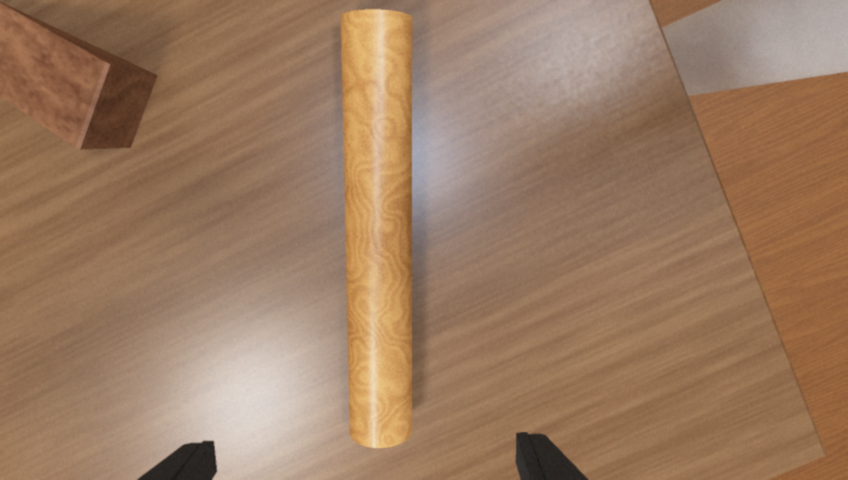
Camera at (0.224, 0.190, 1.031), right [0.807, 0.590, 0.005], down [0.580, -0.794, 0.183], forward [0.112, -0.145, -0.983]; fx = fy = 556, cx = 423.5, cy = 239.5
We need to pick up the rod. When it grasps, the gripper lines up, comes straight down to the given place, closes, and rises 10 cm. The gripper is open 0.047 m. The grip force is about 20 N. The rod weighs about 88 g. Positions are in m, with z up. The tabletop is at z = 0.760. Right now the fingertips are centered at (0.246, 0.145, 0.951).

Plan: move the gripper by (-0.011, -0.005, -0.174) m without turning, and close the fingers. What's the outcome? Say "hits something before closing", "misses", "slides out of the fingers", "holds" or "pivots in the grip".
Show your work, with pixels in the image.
Open fingertips: (326, 240) and (427, 237)
Their height above the table: 0.017 m
Way in: clear.
The fingers overlap it by 0.014 m from their tips.
Width at the pads: 0.030 m
Once gripped, the pads press on it about 5° from head-on.
Weight: about 88 g
Center of mass: (378, 238), 0.000 m horizontally from the middle of where it's gripped
The pads can hold that.
Answer: holds

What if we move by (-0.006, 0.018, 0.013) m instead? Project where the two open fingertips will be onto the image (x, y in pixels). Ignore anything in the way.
(212, 383) and (578, 374)

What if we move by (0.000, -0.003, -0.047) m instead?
(279, 355) and (474, 350)
